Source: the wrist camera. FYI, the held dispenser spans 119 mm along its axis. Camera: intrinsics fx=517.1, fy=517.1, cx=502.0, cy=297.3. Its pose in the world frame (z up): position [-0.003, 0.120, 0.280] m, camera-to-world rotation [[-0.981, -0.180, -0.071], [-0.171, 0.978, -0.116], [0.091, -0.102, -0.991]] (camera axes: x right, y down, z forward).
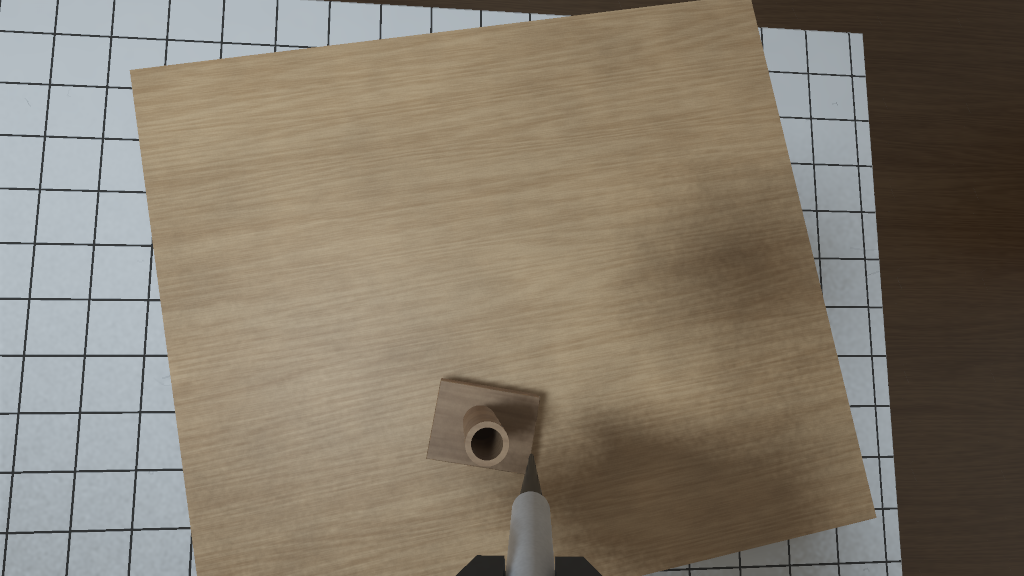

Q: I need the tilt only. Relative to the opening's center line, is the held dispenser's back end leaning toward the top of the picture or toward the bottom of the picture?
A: Down
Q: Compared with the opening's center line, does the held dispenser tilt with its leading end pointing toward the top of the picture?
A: Yes
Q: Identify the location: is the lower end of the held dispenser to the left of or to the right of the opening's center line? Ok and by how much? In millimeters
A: Right, 15.6 mm
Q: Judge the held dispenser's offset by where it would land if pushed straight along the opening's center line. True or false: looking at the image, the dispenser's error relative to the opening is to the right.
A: True
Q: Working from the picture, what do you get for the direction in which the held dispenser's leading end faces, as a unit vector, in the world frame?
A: [-0.13, -0.13, -0.98]
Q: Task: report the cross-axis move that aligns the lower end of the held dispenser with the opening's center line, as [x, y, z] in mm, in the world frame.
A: [15.8, 0.0, 0.0]
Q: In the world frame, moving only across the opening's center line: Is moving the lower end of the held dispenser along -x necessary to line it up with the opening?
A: No
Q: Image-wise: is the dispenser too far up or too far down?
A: Too far down
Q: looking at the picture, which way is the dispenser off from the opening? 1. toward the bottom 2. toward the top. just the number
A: 1
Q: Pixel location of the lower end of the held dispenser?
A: (531, 455)
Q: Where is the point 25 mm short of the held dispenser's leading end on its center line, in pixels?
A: (531, 480)
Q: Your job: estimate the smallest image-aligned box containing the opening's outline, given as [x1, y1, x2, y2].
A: [470, 427, 503, 460]
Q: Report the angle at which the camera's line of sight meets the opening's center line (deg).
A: 11°
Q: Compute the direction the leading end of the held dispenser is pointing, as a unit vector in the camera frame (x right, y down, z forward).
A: [0.06, -0.01, 1.00]
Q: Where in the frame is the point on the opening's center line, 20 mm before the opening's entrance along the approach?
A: (490, 454)
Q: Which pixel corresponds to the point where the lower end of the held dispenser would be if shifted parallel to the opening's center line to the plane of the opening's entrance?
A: (527, 450)
